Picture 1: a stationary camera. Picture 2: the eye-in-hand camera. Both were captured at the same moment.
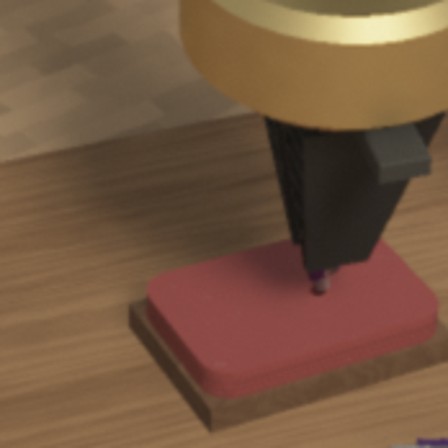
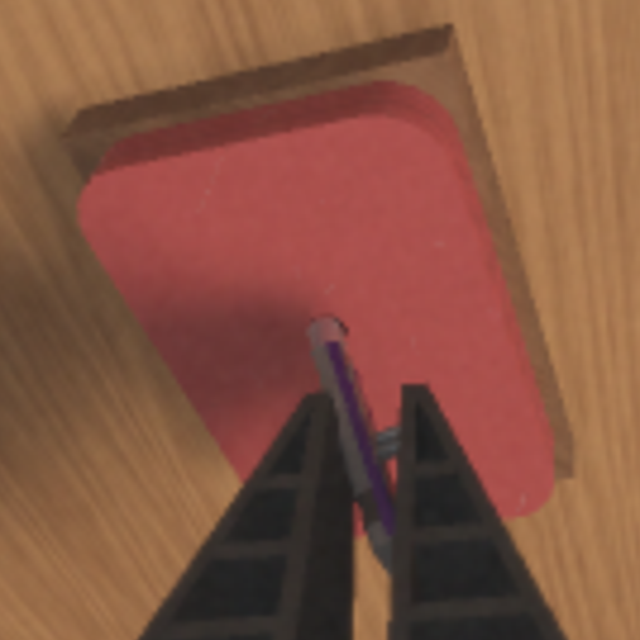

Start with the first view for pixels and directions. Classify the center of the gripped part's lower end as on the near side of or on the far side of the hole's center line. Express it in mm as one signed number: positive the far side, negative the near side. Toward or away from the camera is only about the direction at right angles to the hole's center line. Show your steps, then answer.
The first view: leading end at (321, 284), hole at (317, 290)
The second view: leading end at (324, 329), hole at (329, 329)
Let g be the gap along the axis, d the offset away from the first view's camera, and s the offset to the right in the first view
s ≈ 1.2 mm
In the first view it looks 1.6 mm out along the axis: 0.81 g + 0.59 d = 1.6
In the second view it looks -0.6 mm across the axis (right is positive): -1.0 d - 0.04 s = -0.6
Solving: g = 1.6 mm, d = 0.6 mm
Answer: 0.6
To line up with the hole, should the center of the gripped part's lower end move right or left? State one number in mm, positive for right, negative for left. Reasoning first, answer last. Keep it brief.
Leading end at (321, 284), hole at (317, 290)
Gap along the axis ≈ 1.6 mm
Pushed straight in, it lands at (321, 289)
Its miss has a component of 4.4 px right
Scale that way ≈ 3.71 px/mm
Offset = 4.4 / 3.71 = 1.2 mm
Answer: -1.2
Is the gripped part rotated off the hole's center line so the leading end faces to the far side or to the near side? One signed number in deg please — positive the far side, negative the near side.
22
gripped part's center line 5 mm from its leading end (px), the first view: (322, 274)
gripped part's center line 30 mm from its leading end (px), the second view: (381, 507)
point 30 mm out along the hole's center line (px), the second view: (282, 499)
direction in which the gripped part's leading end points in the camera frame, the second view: [-0.31, -0.74, 0.60]
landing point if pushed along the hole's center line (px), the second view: (326, 321)
